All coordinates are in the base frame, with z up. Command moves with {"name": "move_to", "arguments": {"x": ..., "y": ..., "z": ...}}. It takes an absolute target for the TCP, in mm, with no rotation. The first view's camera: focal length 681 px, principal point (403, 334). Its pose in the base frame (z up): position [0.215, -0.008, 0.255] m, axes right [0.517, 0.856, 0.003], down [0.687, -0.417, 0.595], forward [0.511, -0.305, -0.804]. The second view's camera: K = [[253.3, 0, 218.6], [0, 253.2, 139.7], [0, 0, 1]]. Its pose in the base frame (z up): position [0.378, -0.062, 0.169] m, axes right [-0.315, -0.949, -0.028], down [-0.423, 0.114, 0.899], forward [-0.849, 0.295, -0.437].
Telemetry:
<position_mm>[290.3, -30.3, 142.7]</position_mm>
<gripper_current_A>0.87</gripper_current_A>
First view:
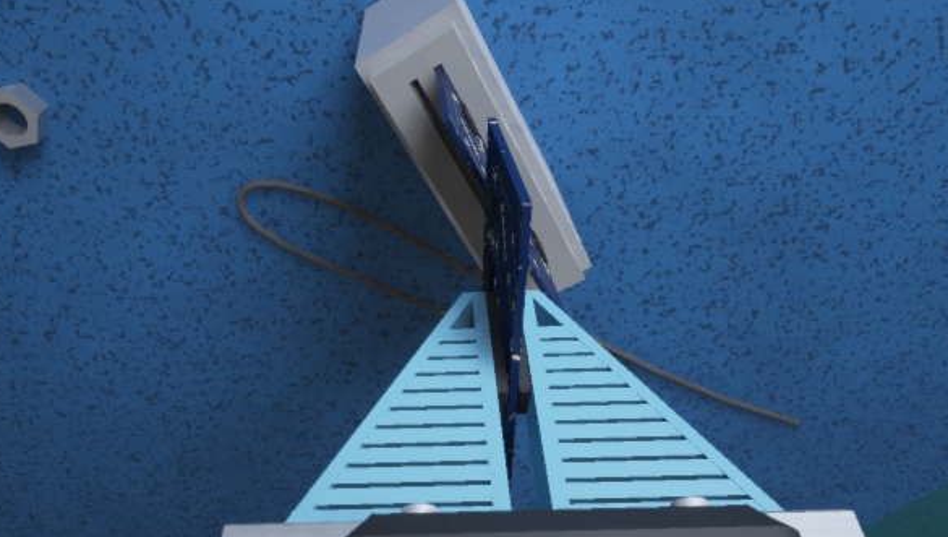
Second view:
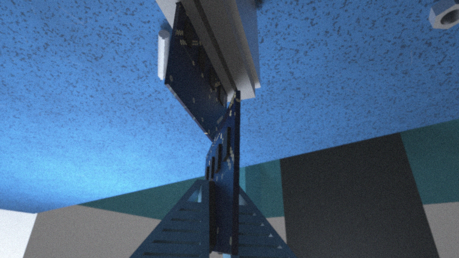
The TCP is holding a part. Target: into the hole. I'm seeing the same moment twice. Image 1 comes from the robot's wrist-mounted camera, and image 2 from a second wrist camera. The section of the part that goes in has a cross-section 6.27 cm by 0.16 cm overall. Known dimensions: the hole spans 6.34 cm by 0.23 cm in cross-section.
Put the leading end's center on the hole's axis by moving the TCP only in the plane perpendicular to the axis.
{"name": "move_to", "arguments": {"x": 290.3, "y": -30.2, "z": 142.7}}
